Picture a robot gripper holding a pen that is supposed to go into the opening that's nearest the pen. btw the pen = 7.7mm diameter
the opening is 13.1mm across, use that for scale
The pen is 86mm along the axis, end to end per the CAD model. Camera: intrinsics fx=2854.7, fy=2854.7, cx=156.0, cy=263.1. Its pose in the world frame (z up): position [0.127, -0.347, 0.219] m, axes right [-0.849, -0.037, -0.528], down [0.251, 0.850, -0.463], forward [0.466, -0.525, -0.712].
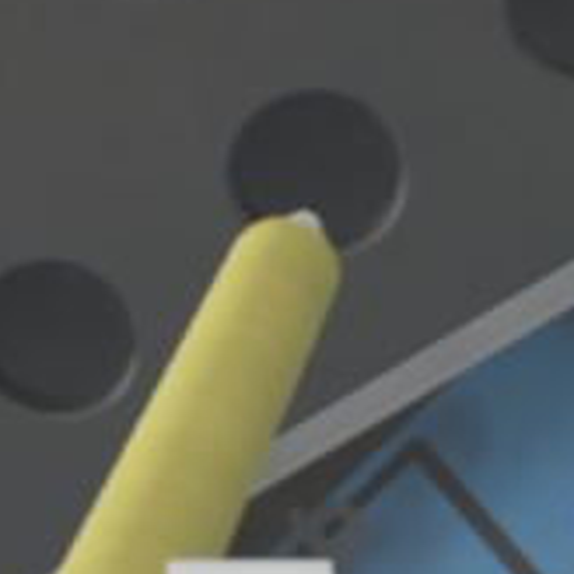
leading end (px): (311, 213)
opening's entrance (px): (316, 176)
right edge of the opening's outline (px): (400, 185)
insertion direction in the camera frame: [0.09, -0.35, 0.93]
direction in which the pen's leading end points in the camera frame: [0.21, -0.35, 0.91]
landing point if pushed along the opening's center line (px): (317, 165)
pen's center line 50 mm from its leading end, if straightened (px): (280, 506)
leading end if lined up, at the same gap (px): (311, 224)

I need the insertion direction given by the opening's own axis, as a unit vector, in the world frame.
[0.27, -0.79, -0.54]

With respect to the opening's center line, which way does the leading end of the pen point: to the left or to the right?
right

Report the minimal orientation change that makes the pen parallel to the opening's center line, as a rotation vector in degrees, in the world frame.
[-3, -4, 5]

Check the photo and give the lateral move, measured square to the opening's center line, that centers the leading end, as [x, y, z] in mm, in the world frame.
[0.3, 0.5, -0.6]

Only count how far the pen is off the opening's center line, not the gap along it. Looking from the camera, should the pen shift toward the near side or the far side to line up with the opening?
Far side

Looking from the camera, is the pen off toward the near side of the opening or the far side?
Near side
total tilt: 7 deg
